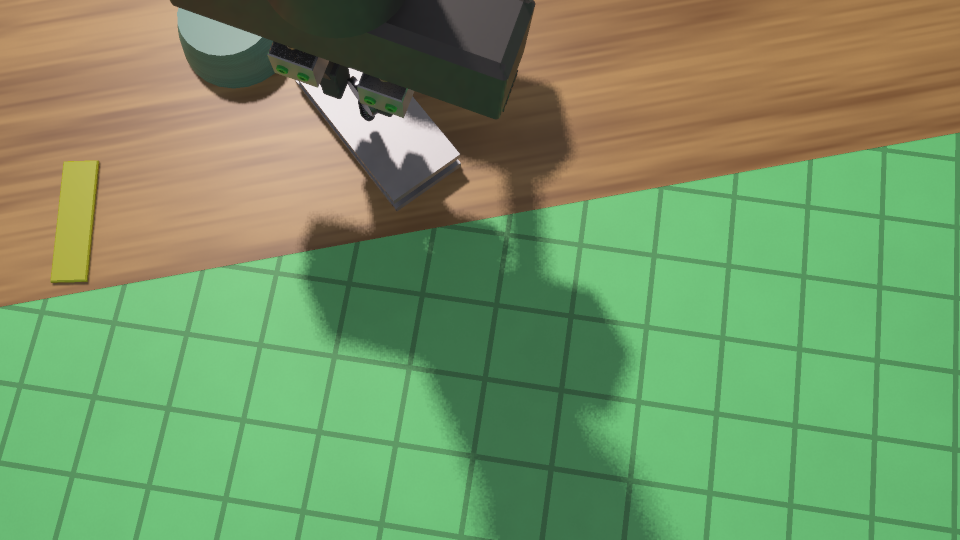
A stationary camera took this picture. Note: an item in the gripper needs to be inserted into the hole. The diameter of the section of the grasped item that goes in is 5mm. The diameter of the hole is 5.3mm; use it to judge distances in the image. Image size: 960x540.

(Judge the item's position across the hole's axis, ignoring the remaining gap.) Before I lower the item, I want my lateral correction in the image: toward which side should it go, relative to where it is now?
The right.
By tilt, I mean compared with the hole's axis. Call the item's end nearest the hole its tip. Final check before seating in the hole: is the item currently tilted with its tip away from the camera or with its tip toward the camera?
It is tilted with its tip 7° away from the camera.
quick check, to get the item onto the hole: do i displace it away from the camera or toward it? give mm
away from the camera, 3.6 mm
